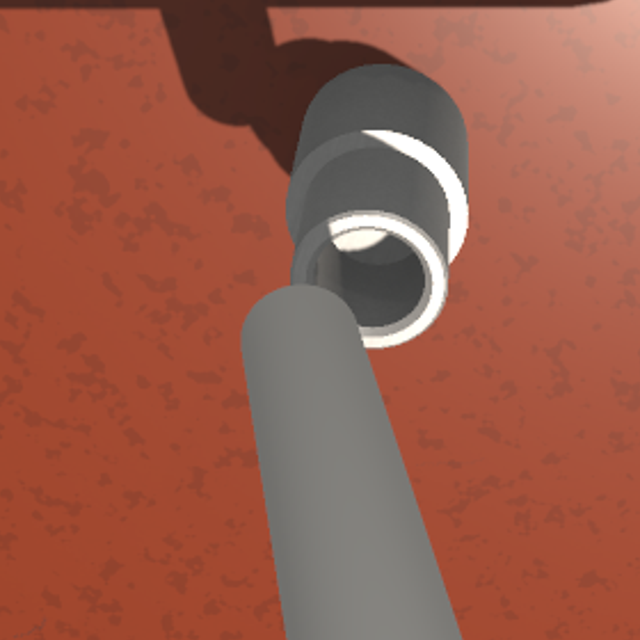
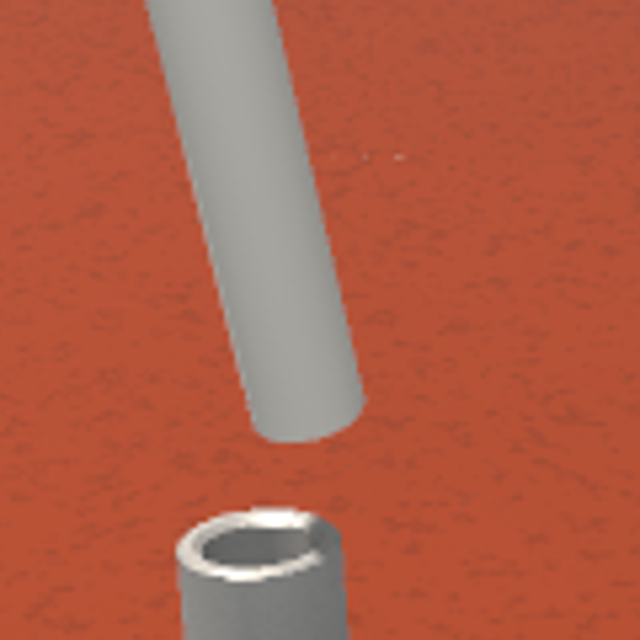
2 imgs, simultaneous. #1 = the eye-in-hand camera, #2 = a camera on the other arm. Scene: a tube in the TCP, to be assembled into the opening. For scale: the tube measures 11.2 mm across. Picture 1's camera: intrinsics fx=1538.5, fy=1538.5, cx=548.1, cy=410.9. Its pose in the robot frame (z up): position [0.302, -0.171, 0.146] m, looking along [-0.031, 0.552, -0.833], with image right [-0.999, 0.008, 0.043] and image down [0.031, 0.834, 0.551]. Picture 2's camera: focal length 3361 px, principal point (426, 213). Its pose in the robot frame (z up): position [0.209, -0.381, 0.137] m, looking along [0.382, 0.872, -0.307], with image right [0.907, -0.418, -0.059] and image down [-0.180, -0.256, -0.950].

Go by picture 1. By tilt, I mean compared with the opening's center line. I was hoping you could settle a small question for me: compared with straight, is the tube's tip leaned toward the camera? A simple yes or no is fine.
No

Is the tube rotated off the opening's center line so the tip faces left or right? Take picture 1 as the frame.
Left

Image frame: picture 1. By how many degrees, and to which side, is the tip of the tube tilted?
10° to the left
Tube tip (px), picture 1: (300, 339)
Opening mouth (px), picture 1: (369, 283)
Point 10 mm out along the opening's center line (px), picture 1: (363, 332)
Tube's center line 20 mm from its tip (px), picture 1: (323, 432)
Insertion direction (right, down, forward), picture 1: [-0.04, -0.55, 0.83]
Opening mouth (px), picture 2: (258, 540)
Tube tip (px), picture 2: (308, 410)
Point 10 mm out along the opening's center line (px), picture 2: (251, 445)
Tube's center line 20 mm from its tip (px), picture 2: (265, 234)
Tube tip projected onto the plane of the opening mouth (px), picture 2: (317, 531)
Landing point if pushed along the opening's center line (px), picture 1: (311, 275)

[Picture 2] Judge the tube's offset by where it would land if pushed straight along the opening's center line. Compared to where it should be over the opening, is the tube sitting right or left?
right

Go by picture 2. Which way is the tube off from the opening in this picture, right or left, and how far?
Right, 5.8 mm
